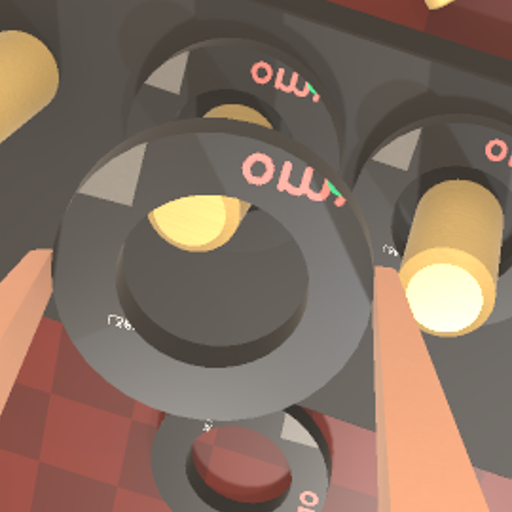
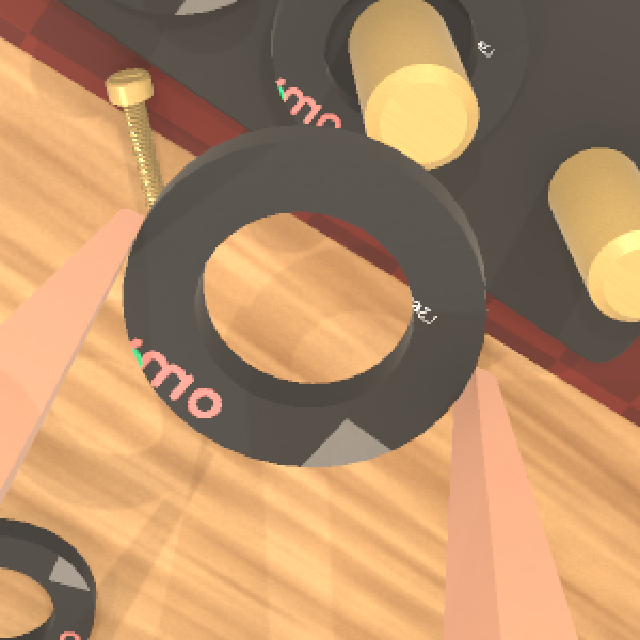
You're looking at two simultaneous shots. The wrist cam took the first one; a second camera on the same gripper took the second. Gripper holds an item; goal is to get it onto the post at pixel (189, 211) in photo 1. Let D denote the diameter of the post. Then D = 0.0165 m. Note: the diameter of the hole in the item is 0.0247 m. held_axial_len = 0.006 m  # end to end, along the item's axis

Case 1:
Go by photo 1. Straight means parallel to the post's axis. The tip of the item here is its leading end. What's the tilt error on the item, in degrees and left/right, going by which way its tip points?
9° left

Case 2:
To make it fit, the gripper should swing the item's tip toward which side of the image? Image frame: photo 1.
Right

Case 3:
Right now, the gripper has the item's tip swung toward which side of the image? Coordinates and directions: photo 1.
Left

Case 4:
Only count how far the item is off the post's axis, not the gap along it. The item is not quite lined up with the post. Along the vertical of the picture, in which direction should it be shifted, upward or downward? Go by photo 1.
Downward

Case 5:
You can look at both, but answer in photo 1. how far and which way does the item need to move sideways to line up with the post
15 mm left
